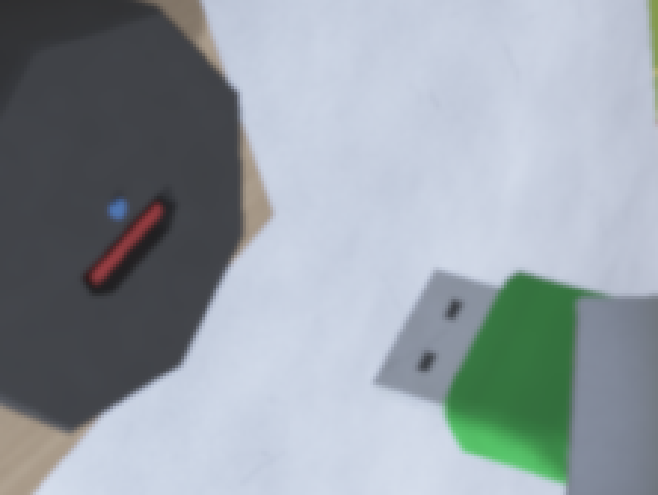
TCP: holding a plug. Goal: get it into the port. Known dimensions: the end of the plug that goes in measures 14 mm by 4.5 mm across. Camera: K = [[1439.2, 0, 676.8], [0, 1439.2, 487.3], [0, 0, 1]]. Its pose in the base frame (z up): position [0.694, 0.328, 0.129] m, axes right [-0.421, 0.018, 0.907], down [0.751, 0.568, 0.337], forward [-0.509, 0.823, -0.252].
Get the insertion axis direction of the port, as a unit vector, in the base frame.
[0.00, 0.00, -1.00]
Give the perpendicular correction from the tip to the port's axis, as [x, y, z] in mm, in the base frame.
[3.5, -3.7, 0.0]
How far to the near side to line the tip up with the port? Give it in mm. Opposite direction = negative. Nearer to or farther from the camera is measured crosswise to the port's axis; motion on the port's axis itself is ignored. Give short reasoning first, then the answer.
Tip at [409, 335], port at [133, 245]
Gap along the axis ≈ 30.0 mm
Pushed straight in, it lands at [165, 247]
Its miss has a component of 30.8 px to the far side
Scale that way ≈ 6.16 px/mm
Offset = 30.8 / 6.16 = 5.0 mm
Final answer: 5.0
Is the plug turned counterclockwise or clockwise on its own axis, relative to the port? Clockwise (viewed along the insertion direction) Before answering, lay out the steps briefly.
Across its tip, its midline runs from [377, 394] to [439, 279]
Matched to the port, that would run from [374, 386] to [442, 288]
So it's rolled about 11° counterclockwise
Final answer: counterclockwise
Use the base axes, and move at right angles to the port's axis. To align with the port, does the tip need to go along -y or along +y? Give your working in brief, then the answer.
Move toward the bottom of the picture ≈ 0.9 mm, along [0.83, 0.55, 0.00]
Move to the far side ≈ -5.0 mm, along [-0.55, 0.83, 0.00]
y: 0.9 × 0.55 + -5.0 × 0.83 = -3.7 mm
Final answer: -y
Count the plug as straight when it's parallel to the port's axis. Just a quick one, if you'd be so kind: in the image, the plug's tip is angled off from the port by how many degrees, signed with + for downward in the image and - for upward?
+3°
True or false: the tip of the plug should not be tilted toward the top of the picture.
False
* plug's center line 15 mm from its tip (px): [542, 376]
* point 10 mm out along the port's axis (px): [214, 274]
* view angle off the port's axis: 53°
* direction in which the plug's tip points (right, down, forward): [-0.92, -0.29, 0.27]
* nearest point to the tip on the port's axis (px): [384, 336]
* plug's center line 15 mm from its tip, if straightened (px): [541, 383]
